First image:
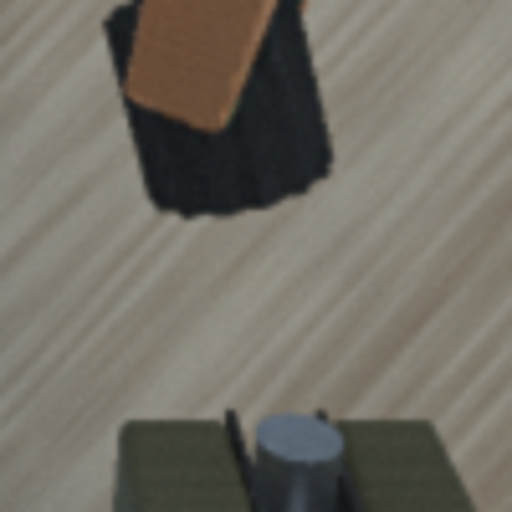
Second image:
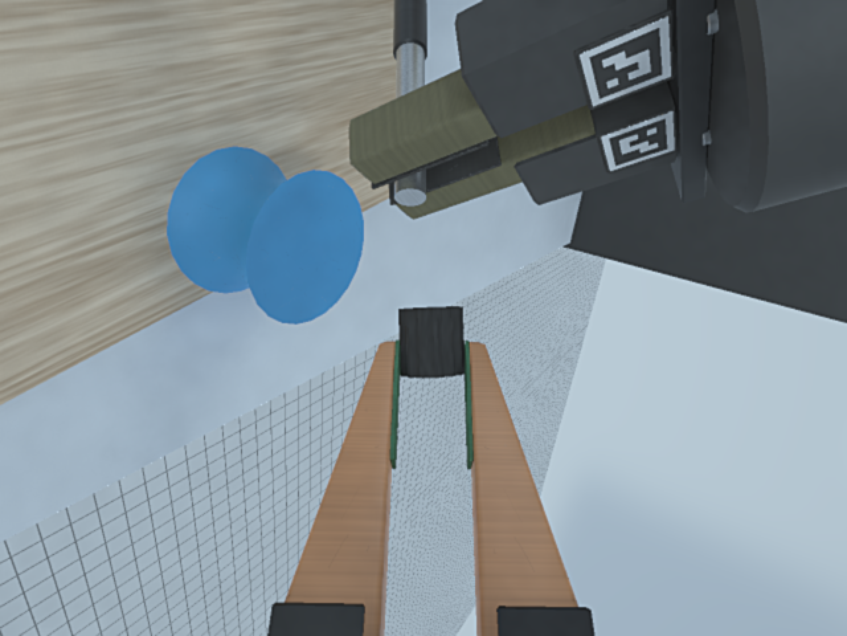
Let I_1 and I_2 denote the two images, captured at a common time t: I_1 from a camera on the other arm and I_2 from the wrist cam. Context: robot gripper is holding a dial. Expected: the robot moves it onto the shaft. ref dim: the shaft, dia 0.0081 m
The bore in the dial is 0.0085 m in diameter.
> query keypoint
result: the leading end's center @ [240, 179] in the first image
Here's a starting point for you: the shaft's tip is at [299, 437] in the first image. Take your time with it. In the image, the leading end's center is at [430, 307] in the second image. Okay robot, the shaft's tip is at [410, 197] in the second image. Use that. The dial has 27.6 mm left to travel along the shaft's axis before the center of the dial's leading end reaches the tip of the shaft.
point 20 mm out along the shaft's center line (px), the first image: [322, 250]
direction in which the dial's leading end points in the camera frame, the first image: [0.28, 0.93, 0.25]
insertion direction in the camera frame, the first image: [-0.01, 0.93, 0.37]
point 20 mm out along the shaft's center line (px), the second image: [410, 269]
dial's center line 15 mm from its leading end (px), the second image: [432, 367]
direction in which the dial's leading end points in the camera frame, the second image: [-0.04, -1.00, 0.01]
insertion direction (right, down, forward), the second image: [-0.01, -0.95, 0.31]
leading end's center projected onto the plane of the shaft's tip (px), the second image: [429, 211]
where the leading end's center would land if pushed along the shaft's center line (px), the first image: [214, 443]

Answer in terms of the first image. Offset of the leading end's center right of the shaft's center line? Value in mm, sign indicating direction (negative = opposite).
-7.7

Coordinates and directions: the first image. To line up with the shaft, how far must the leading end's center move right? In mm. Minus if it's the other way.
+7.7

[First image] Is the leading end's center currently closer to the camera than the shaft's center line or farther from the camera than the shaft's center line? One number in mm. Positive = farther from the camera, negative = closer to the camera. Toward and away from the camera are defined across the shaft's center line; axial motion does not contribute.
-3.4

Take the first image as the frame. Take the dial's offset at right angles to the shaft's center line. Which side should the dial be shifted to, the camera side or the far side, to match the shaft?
The far side, 3.4 mm.

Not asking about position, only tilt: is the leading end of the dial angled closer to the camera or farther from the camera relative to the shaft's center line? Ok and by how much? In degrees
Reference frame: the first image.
closer, 2 deg

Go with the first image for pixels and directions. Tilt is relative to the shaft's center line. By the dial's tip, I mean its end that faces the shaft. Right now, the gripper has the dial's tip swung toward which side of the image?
Right

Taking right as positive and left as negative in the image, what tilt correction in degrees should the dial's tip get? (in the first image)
-18°
